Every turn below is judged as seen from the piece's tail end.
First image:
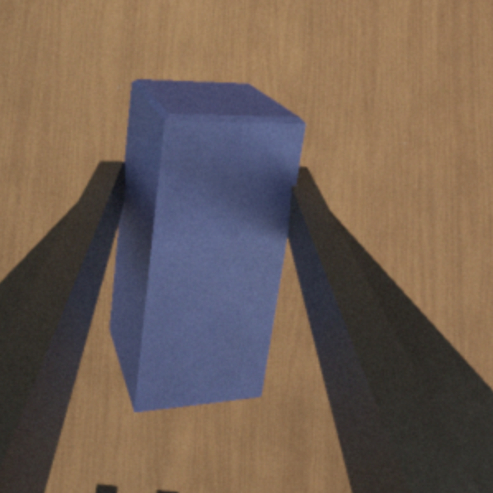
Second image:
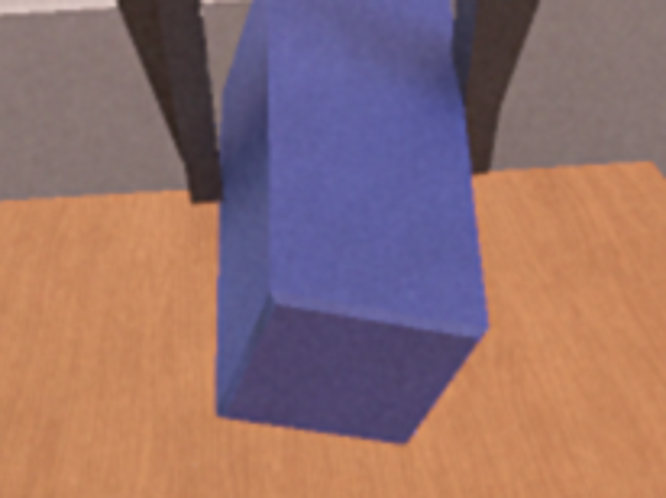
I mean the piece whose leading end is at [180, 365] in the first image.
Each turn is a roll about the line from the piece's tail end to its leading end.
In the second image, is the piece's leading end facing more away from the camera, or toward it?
Toward
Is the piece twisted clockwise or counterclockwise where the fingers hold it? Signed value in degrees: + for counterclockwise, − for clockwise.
18
